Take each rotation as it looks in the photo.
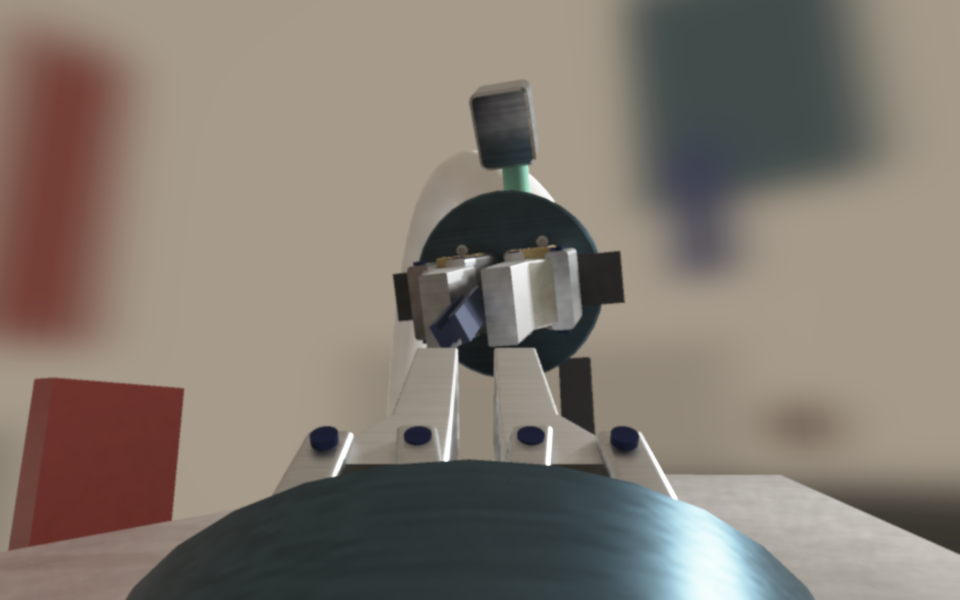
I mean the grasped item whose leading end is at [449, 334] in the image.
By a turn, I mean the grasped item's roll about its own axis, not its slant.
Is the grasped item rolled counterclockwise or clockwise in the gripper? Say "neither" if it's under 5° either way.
Counterclockwise
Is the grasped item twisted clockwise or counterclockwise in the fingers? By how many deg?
Counterclockwise, 21.1°
